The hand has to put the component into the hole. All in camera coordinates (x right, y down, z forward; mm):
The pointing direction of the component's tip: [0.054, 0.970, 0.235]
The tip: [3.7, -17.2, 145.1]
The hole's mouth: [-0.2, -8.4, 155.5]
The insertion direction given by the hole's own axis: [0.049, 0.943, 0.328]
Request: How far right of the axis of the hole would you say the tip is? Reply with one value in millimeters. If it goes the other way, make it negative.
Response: +4.4

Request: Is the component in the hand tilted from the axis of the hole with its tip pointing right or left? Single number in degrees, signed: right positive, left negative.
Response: 0

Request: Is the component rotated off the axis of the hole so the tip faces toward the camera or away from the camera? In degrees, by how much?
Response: 6 degrees toward

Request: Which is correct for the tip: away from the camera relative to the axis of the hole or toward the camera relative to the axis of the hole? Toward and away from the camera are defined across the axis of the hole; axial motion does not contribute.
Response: Toward
